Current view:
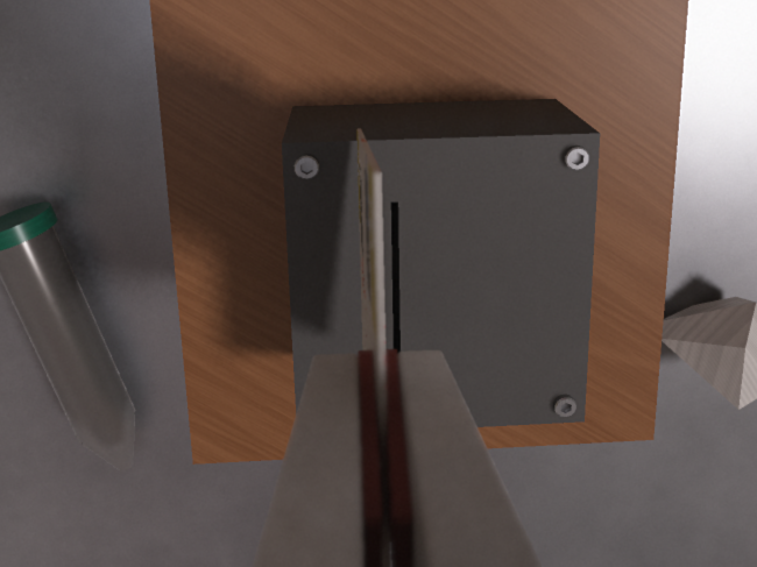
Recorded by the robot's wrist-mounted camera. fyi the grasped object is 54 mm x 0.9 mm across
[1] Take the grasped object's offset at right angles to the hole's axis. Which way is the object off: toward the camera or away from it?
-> Toward the camera, 20 mm.
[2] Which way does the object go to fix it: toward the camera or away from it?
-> Away from the camera, 20 mm.
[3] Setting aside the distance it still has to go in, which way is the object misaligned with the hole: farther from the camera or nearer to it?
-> Nearer
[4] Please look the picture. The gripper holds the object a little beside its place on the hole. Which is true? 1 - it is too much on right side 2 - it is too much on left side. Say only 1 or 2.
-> 2
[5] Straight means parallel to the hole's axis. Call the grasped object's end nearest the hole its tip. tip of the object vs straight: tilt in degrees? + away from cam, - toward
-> +11°
